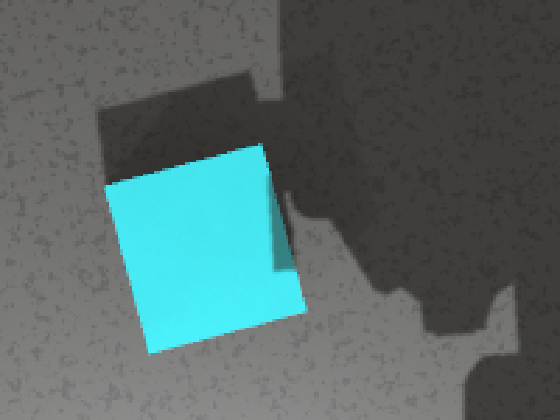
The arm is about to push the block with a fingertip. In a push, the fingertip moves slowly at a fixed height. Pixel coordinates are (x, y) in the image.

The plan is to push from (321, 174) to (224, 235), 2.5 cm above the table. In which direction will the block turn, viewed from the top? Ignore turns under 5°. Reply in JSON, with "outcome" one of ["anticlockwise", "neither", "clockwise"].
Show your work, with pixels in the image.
In the image, it goes mostly left.
The center of mass is at (203, 247).
The push's line passes through the center of mass.
Pushing left, through the center of mass, slides it with almost no turn.
Answer: {"outcome": "neither"}
